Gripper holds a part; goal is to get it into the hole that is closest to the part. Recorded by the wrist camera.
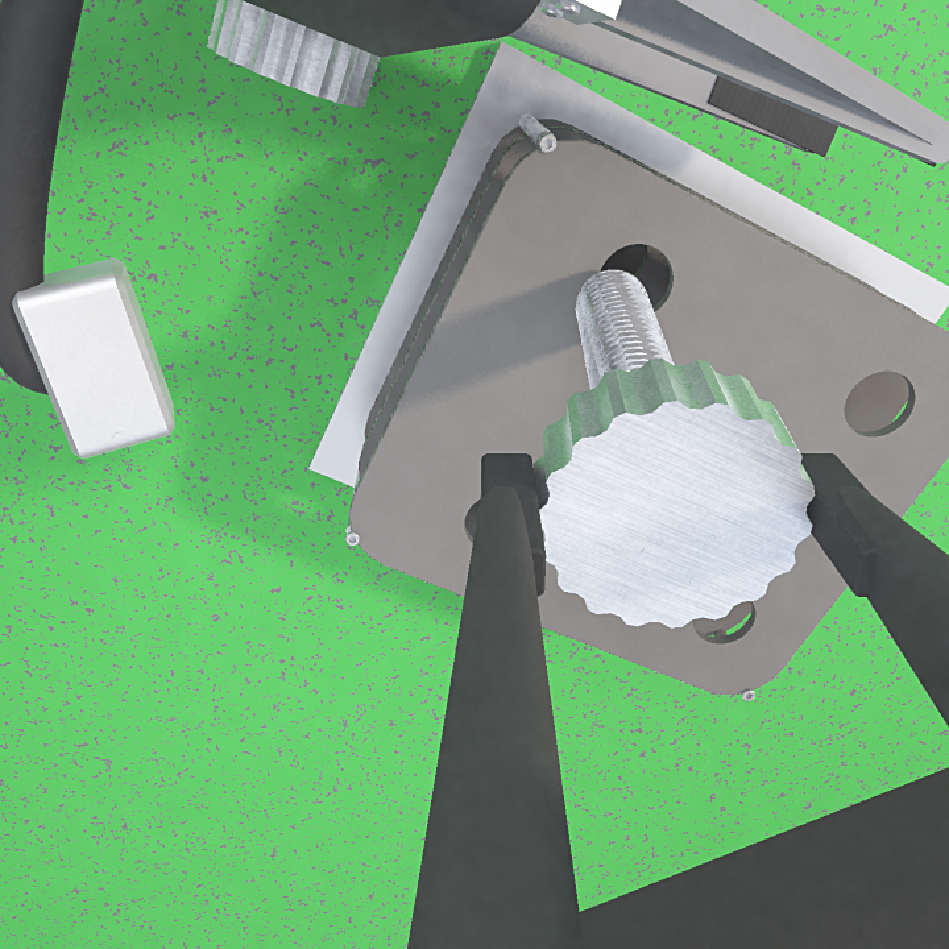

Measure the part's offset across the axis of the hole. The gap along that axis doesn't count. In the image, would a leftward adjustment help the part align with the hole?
No

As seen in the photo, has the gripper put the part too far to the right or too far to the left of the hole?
It has put it too far to the left.

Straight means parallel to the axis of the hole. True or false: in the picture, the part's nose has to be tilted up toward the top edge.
False

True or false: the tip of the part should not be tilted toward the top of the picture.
True

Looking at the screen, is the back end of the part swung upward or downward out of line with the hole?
downward

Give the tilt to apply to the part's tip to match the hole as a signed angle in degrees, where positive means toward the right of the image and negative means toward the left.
-3°

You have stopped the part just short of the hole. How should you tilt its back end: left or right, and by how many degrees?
Right, 3°

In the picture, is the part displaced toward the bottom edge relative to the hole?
Yes
